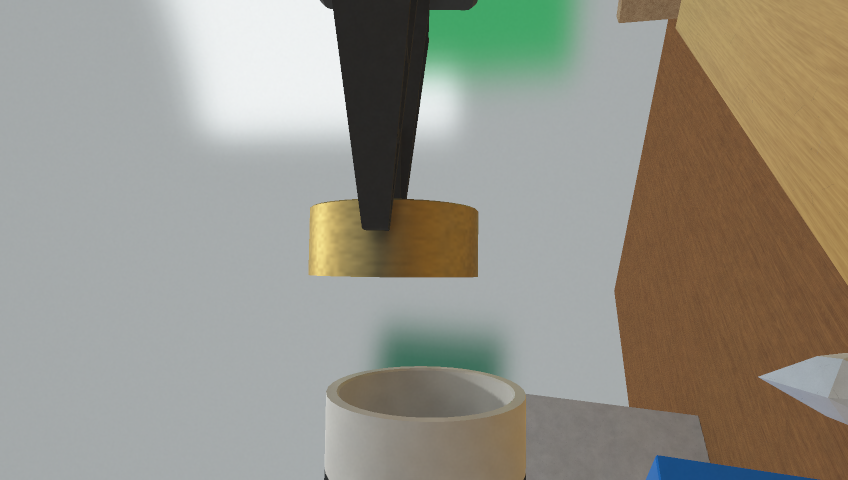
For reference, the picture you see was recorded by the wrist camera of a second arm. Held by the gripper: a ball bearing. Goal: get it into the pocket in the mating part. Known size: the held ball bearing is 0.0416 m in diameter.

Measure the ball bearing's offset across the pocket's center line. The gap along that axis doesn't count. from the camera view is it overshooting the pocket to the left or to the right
to the left

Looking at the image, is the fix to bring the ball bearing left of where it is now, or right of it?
The fix is to bring it right.
